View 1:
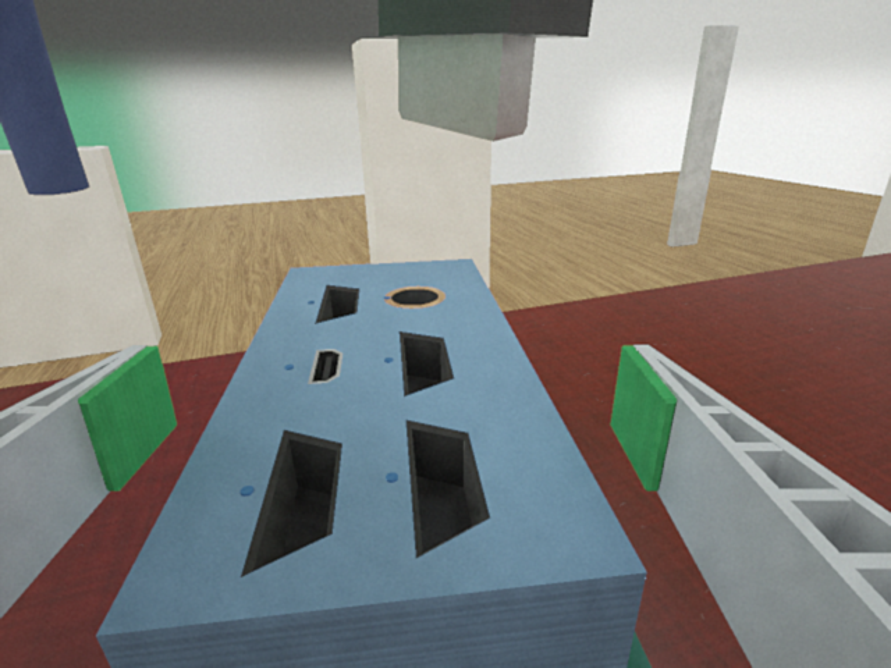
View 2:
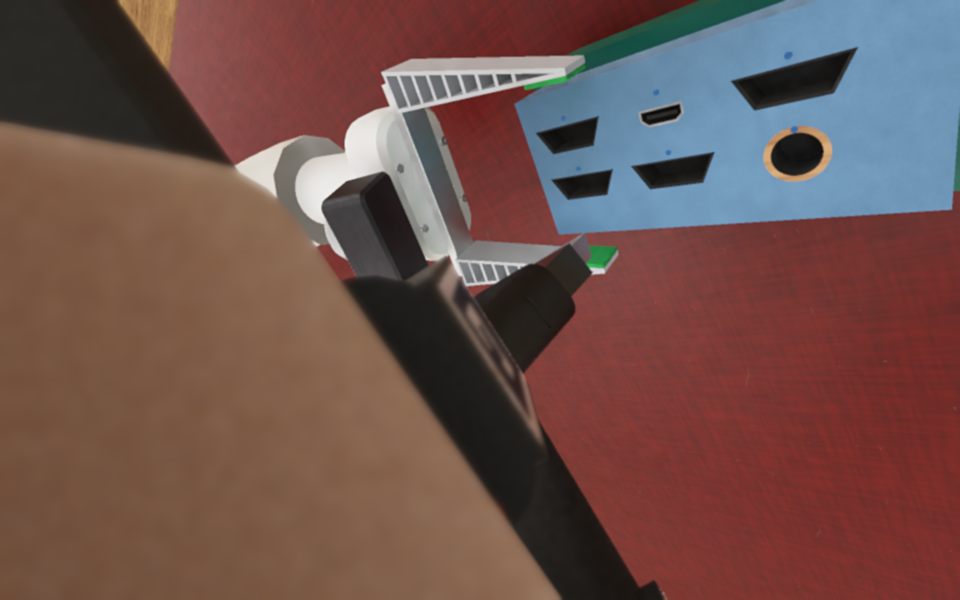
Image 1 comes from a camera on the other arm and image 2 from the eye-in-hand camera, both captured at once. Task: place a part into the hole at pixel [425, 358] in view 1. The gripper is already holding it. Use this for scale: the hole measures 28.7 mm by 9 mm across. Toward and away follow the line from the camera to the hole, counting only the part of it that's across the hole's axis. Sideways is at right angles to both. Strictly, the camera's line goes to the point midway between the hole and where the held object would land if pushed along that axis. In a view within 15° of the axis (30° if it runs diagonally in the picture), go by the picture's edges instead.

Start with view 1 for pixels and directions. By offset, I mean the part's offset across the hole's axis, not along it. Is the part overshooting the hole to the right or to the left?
right

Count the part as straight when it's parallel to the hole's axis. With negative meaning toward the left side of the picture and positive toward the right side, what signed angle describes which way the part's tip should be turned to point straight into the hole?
+3°

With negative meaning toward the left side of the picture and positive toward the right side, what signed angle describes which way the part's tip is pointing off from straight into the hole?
-3°

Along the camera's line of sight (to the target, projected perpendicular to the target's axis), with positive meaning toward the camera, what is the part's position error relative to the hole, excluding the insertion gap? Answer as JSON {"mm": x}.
{"mm": 20}

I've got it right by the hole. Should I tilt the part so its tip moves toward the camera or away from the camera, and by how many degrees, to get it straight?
Tip toward the camera, 4°

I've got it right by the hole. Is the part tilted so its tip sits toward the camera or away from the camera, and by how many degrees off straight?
Tip away from the camera, 4°
